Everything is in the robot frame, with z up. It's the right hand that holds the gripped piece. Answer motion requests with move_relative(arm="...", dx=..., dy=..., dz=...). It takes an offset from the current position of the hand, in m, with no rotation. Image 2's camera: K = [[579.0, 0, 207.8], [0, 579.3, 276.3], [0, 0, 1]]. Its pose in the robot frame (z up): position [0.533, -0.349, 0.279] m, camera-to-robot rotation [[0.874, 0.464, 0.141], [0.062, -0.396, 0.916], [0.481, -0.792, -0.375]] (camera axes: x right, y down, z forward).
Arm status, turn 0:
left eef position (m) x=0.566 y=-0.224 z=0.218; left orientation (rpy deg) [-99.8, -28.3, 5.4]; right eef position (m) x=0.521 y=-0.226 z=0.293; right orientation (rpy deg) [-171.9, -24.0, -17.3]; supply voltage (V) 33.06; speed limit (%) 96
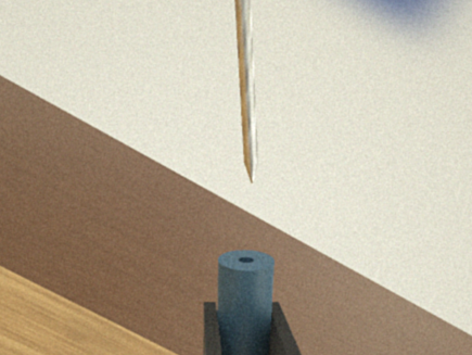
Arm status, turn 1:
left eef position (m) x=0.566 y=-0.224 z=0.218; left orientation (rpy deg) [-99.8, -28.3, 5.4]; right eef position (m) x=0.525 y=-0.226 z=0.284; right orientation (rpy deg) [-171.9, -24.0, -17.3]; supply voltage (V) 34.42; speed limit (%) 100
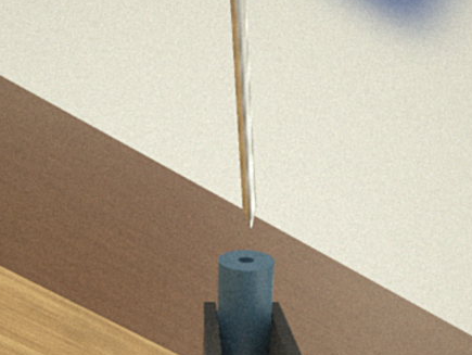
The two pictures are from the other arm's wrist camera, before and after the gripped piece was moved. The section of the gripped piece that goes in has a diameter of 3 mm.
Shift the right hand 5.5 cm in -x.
move_relative(arm="right", dx=-0.055, dy=0.000, dz=0.000)
